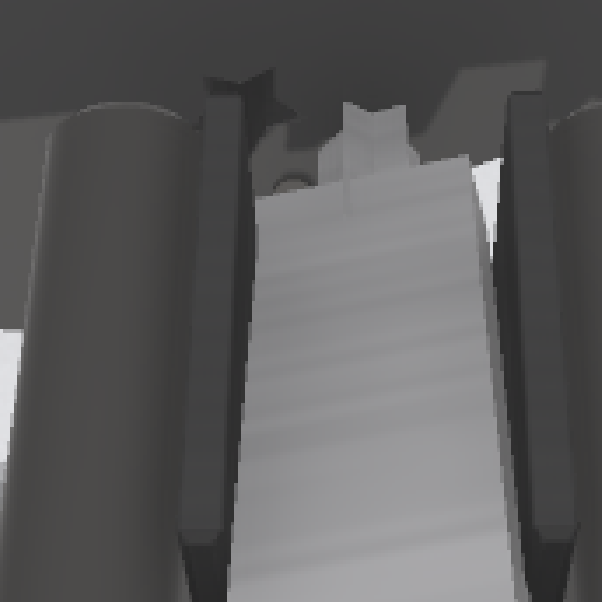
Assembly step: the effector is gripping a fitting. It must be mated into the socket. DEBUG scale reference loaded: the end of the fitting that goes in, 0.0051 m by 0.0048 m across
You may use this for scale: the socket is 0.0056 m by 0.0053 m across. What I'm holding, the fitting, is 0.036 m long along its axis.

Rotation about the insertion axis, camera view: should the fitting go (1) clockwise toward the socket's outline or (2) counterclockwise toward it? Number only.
2
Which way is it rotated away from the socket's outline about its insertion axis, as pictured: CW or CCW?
CW
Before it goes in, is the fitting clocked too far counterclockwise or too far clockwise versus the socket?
clockwise
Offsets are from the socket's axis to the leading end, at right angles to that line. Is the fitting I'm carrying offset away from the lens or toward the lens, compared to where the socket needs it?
It's offset away from the lens.
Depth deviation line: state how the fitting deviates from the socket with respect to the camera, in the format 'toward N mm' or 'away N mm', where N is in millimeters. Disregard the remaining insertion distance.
away 2 mm
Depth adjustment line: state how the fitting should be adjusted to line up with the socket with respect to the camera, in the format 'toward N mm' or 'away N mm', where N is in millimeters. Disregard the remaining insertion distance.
toward 2 mm
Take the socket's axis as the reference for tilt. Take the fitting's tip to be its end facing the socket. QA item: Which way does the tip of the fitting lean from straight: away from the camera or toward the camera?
The tip leans 7° away from the camera.
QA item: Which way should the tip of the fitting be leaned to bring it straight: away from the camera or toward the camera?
The tip should be leaned 7° toward the camera.
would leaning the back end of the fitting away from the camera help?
yes
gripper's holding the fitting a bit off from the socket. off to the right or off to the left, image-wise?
to the right
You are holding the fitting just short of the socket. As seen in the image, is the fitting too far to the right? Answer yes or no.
Yes
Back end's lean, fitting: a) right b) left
b
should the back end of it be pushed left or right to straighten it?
right
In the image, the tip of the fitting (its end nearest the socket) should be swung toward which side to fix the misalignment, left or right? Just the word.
left
